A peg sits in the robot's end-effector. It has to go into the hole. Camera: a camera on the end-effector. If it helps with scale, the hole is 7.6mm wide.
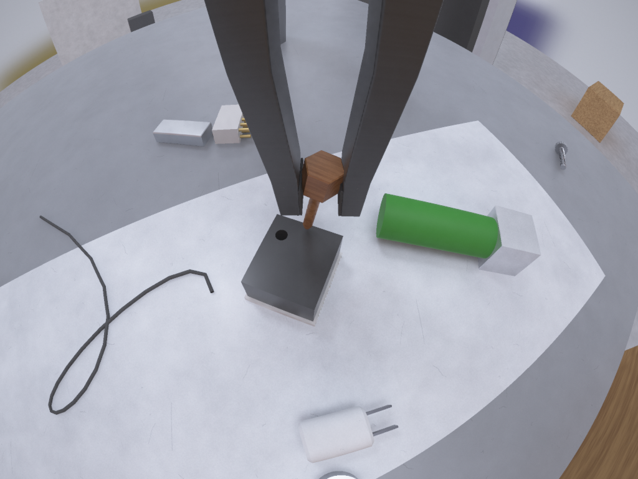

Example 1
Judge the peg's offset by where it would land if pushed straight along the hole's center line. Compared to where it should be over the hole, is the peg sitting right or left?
right
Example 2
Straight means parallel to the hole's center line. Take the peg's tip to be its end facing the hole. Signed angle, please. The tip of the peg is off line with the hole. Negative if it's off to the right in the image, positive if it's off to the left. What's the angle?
7°
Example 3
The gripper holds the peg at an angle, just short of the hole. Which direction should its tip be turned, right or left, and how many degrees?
Right, 7 degrees
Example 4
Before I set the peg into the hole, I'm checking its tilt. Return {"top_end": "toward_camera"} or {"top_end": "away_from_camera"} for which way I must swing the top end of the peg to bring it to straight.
{"top_end": "away_from_camera"}
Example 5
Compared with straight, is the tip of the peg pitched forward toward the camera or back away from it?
The tip is pitched back away from the camera.
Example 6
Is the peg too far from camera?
Yes
